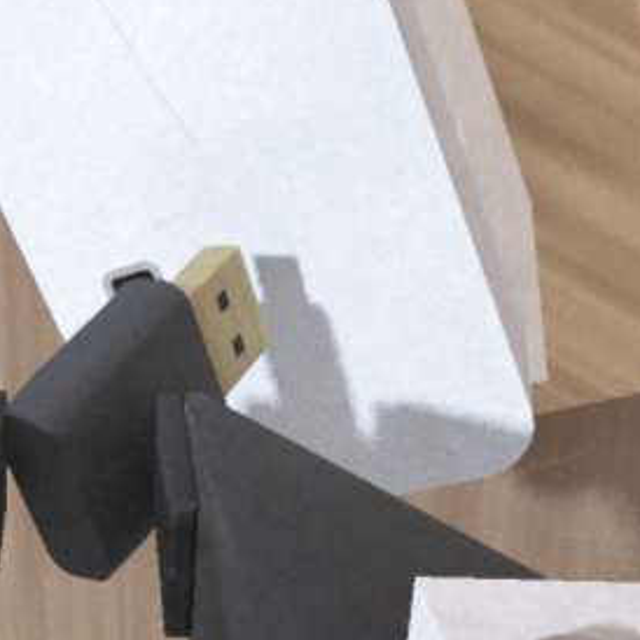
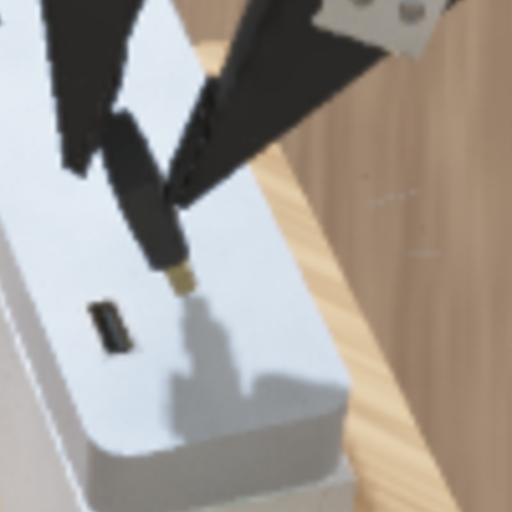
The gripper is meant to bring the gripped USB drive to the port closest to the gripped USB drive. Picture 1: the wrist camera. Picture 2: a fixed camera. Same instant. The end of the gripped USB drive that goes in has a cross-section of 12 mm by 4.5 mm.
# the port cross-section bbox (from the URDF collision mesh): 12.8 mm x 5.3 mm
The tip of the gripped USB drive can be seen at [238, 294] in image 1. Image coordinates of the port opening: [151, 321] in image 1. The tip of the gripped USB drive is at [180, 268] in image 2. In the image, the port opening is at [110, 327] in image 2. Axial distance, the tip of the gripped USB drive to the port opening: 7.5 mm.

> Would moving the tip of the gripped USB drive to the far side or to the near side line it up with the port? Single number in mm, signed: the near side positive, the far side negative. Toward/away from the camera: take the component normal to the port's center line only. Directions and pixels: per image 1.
-12
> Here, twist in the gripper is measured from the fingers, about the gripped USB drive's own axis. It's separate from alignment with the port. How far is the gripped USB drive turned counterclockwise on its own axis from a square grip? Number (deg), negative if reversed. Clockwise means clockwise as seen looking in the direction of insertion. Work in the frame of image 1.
+25
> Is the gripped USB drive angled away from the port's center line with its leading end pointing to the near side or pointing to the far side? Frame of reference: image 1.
Near side
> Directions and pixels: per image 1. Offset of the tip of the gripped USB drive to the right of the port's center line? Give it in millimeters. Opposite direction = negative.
+8
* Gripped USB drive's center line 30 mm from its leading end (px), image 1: [79, 469]
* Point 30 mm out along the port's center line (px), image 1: [80, 467]
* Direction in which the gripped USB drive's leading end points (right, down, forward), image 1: [0.56, -0.52, 0.64]
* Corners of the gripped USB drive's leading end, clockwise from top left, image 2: [160, 247], [184, 238], [200, 289], [175, 298]
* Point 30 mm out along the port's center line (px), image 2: [116, 205]
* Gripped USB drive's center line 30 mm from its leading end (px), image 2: [129, 166]
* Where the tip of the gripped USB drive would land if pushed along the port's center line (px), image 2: [177, 298]
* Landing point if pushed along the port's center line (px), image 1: [249, 263]
